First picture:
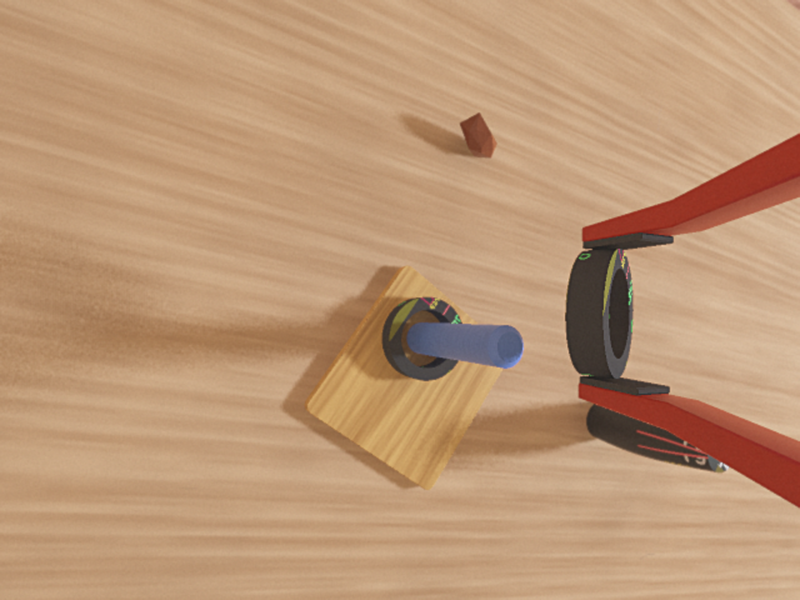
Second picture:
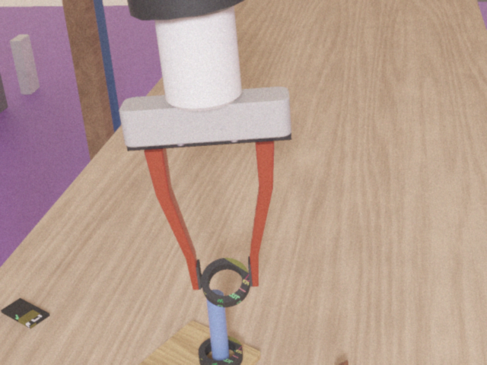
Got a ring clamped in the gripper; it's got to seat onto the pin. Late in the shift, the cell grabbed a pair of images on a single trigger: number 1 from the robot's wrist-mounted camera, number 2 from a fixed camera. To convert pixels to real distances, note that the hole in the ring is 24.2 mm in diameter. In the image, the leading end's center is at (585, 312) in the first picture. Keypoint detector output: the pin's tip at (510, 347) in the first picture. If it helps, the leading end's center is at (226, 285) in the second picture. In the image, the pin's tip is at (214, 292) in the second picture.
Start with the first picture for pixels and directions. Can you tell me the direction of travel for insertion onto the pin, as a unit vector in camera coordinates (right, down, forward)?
[-0.39, 0.02, 0.92]
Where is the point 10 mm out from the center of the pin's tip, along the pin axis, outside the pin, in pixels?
(531, 349)
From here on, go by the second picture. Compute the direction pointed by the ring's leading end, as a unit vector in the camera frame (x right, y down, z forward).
[0.08, 0.54, 0.84]
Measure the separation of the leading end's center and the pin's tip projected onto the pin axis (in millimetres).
16 mm
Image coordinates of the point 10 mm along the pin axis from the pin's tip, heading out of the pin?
(213, 281)
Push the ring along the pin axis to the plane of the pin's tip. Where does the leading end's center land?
(228, 303)
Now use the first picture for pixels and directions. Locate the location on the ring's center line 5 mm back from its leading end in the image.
(604, 313)
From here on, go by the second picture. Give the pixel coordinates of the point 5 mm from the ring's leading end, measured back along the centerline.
(225, 282)
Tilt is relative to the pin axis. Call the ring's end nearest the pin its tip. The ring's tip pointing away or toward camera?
away
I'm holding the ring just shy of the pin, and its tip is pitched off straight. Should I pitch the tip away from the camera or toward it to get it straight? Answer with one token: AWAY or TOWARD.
TOWARD
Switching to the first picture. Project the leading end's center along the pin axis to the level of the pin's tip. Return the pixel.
(545, 313)
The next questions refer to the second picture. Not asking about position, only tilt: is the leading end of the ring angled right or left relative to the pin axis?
Right
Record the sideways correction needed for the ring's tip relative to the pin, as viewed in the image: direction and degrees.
Left, 4°
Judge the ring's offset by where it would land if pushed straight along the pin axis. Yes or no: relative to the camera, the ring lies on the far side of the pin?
No
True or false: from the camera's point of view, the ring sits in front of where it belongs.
True
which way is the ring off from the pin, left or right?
right
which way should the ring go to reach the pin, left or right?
left
